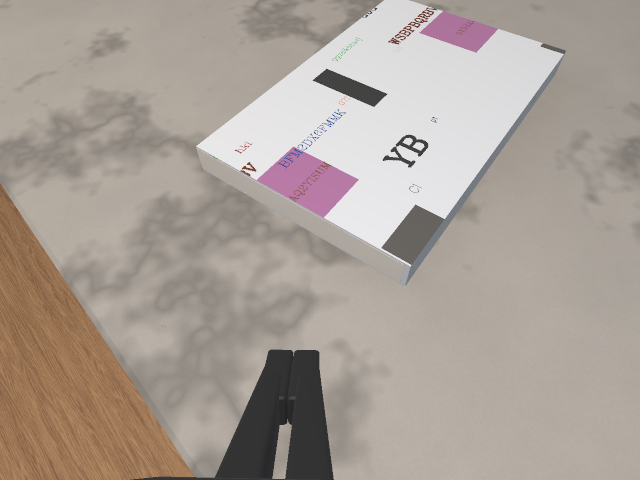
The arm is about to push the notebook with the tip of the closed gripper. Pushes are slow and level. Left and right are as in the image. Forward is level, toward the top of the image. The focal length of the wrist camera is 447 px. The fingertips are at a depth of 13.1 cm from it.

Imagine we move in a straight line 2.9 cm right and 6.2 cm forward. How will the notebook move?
It slides along with almost no turn.
